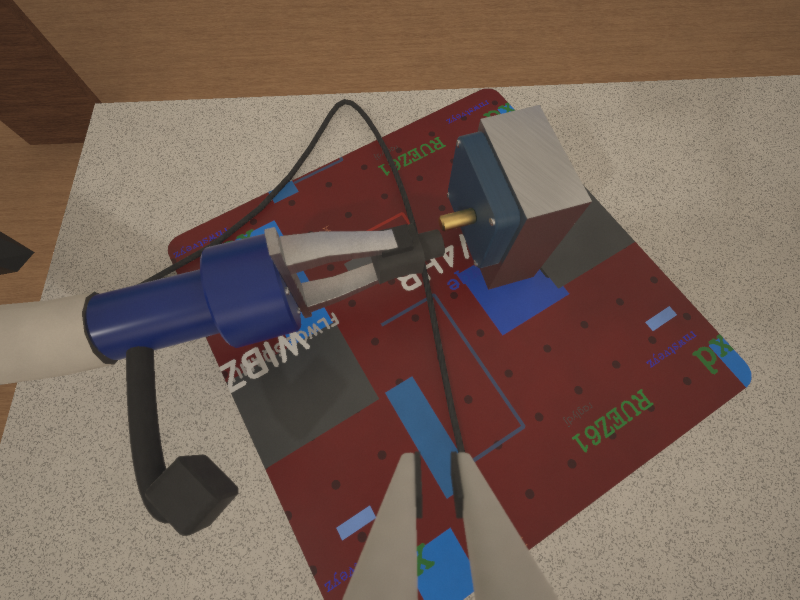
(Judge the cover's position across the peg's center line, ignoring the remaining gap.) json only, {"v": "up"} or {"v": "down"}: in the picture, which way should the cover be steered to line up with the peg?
{"v": "up"}
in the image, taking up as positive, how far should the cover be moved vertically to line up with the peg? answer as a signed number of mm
+12 mm
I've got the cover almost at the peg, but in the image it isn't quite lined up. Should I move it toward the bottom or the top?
top
